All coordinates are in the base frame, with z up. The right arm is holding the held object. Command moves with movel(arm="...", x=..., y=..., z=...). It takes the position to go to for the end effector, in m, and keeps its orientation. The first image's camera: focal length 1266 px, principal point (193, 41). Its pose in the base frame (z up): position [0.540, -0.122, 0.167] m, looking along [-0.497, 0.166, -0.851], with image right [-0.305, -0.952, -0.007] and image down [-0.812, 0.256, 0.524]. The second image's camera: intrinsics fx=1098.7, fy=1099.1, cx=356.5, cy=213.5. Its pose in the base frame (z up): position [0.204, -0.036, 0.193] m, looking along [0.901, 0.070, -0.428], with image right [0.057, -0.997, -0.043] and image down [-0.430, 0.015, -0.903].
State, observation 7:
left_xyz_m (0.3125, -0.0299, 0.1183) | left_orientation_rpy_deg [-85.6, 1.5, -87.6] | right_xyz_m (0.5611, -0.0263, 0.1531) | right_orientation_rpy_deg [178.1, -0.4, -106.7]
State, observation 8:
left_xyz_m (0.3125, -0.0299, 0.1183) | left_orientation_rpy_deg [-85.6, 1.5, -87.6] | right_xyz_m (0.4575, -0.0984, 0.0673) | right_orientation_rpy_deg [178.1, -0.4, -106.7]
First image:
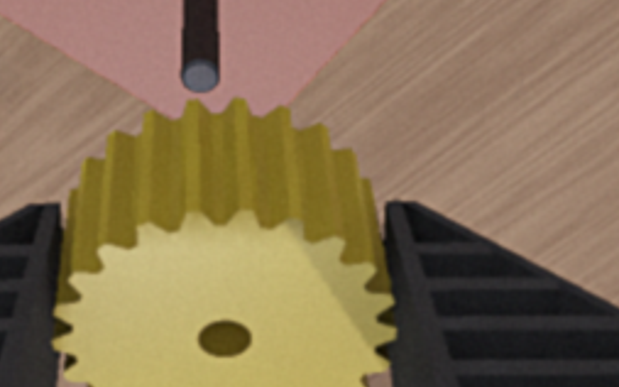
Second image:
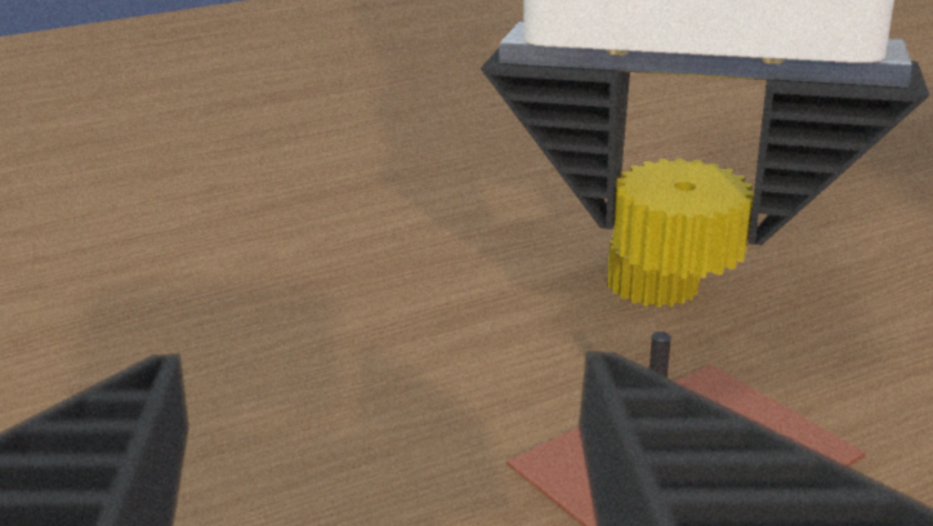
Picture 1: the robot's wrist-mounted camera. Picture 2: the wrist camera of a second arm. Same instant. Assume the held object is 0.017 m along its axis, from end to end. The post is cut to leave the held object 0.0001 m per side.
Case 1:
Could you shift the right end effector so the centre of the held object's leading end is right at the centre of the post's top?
movel(arm="right", x=0.4582, y=-0.0962, z=0.0400)
